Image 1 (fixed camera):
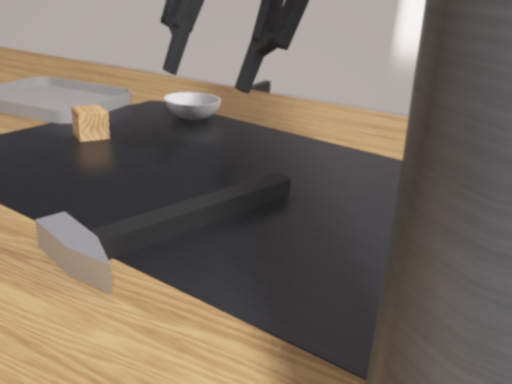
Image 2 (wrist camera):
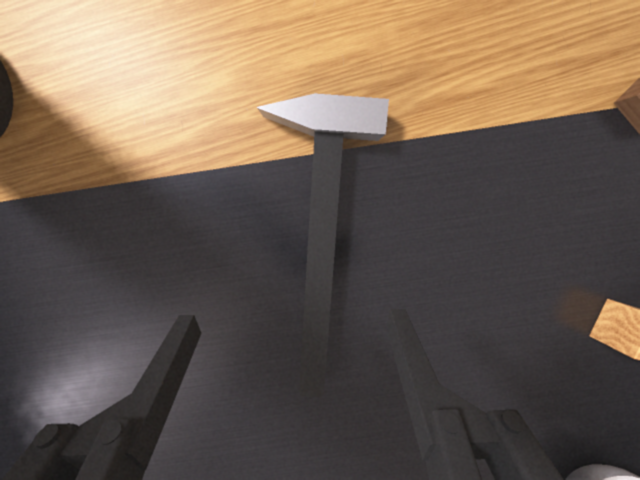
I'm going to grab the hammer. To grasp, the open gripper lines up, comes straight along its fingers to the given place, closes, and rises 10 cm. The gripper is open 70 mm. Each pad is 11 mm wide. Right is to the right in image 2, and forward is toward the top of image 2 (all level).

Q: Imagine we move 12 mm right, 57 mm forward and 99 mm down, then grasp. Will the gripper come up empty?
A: Yes.
